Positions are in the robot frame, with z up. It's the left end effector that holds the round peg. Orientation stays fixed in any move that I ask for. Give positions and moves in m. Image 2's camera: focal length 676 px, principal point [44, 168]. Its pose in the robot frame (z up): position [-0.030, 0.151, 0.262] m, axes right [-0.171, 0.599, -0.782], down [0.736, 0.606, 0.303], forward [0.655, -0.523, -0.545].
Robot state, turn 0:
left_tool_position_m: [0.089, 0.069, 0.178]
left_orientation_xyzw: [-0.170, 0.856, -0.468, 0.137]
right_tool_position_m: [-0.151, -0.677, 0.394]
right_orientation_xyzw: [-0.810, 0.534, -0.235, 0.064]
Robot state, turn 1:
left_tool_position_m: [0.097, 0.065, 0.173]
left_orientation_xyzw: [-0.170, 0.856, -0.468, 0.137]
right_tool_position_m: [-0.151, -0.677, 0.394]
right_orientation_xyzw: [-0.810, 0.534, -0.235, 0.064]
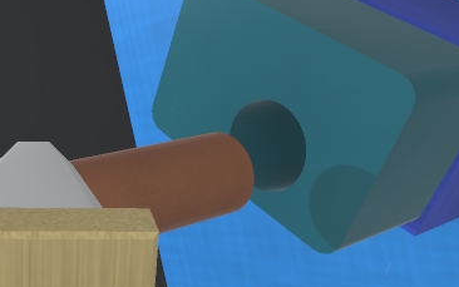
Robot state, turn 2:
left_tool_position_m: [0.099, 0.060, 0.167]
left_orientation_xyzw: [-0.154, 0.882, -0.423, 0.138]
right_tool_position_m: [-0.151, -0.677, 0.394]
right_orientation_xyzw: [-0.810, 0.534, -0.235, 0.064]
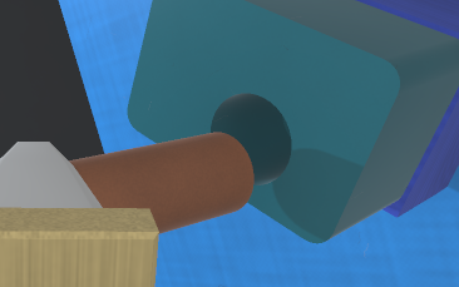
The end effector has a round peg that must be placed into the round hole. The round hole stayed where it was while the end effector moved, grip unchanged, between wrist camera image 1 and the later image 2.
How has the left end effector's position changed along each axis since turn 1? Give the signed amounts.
[0.002, -0.005, -0.006]
